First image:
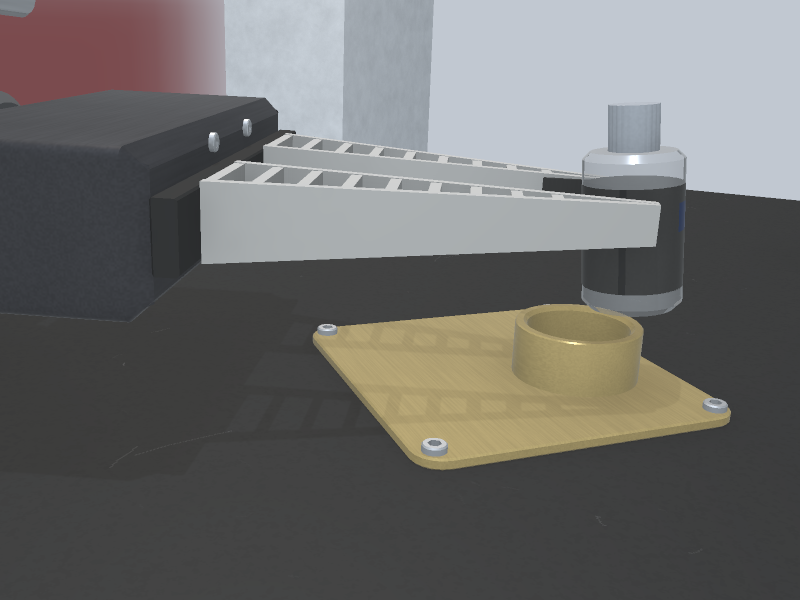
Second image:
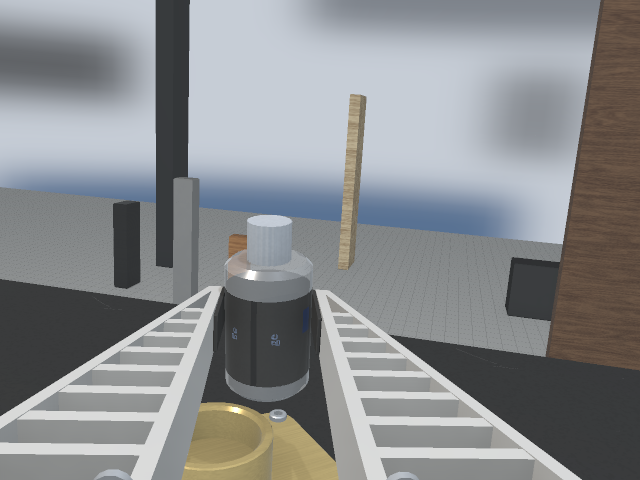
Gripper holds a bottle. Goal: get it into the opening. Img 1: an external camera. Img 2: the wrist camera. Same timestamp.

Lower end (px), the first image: x=631, y=305
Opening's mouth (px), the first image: x=578, y=322
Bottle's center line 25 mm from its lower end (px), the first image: x=632, y=215
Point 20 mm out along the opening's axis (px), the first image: x=585, y=257
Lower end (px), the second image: x=267, y=381
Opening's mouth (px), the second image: x=212, y=431
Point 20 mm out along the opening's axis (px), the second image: x=213, y=371
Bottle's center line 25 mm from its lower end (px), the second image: x=268, y=311
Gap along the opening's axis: 11.3 mm
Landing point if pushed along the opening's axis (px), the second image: x=266, y=413
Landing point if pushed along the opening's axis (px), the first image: x=626, y=343

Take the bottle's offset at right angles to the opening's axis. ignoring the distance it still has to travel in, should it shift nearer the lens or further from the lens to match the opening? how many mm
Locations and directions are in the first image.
further from the lens, 14.3 mm

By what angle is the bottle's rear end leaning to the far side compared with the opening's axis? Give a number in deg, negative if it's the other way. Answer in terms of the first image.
1

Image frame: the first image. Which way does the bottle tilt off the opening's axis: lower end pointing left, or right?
Right

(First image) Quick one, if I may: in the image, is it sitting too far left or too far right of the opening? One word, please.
right

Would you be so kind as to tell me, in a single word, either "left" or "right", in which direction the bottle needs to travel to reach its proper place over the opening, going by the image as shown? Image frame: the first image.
left

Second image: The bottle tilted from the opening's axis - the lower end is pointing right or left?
Right

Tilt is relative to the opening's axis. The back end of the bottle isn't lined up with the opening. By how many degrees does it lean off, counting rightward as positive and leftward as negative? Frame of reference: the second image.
-2°
